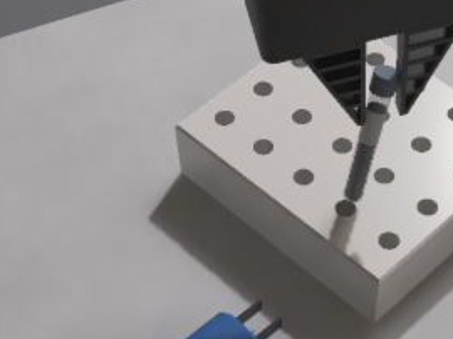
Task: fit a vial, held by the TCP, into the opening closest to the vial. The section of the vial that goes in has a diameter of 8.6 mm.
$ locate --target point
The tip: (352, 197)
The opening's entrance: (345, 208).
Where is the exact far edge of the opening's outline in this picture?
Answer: (346, 199)

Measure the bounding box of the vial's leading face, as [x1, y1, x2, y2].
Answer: [343, 192, 360, 203]

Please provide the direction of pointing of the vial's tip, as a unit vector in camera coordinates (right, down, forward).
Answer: [-0.17, 0.65, 0.74]

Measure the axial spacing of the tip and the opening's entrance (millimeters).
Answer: 4.1 mm

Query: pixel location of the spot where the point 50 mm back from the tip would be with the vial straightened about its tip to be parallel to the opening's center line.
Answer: (358, 115)

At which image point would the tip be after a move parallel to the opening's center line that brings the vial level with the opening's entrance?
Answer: (351, 203)

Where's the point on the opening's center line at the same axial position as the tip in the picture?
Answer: (345, 202)

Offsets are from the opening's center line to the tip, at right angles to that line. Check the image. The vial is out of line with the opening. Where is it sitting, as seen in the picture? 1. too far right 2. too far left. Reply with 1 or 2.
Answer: 1

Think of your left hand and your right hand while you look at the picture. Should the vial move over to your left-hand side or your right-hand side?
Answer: It should move over to the left-hand side.

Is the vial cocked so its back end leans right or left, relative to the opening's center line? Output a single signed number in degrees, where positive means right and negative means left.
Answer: 9.1

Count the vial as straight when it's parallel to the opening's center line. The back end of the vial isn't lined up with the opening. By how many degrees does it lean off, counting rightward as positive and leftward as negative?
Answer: +9.1°

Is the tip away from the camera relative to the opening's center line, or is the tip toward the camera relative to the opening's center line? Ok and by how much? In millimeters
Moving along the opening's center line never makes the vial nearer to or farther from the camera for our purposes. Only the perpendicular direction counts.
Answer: Away, 2.7 mm

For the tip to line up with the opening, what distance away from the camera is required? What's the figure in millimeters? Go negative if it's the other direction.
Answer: -2.7

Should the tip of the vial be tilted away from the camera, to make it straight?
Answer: Yes

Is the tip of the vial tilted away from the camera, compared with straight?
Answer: No
